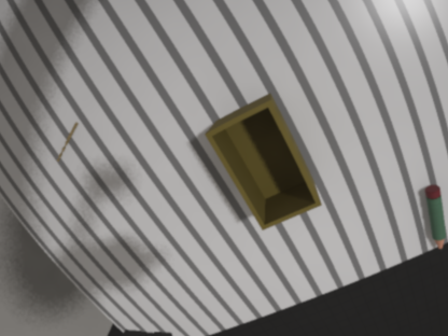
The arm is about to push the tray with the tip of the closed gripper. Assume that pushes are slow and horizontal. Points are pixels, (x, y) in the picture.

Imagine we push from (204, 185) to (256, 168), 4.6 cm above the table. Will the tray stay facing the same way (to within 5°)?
Yes
